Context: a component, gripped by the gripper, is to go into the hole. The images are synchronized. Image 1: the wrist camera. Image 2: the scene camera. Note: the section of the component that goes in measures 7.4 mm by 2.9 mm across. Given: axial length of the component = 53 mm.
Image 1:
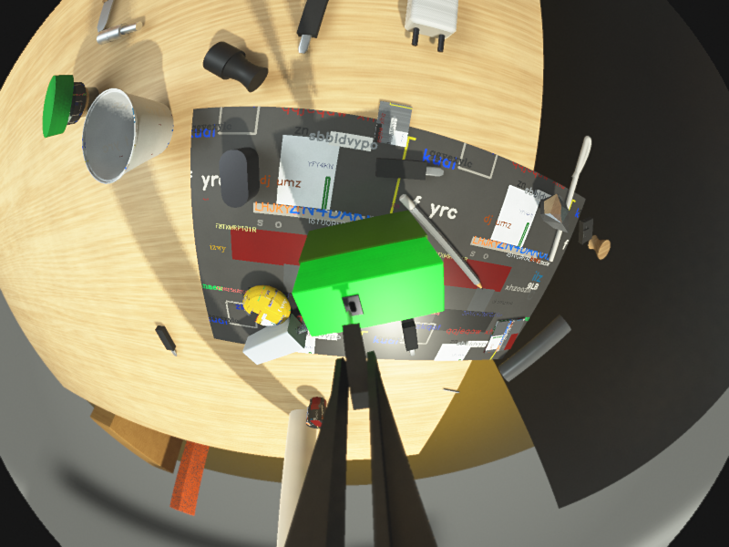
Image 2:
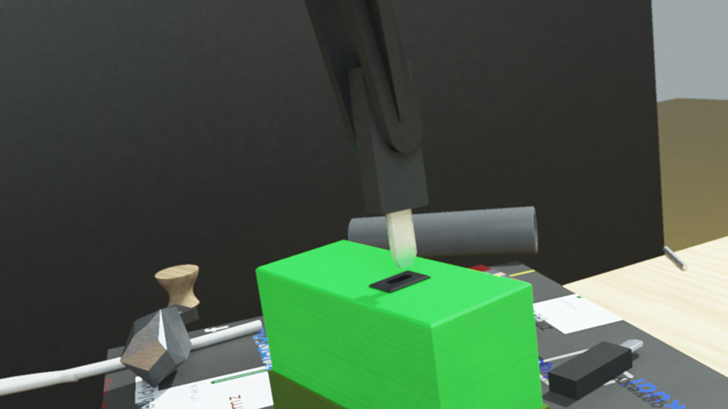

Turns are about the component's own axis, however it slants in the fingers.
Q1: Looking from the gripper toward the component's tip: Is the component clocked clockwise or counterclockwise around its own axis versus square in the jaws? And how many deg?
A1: Clockwise, 12°
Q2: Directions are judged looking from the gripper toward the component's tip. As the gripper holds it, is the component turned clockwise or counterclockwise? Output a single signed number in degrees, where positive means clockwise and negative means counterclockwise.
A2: 12
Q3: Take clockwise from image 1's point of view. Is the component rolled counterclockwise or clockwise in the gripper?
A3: Clockwise
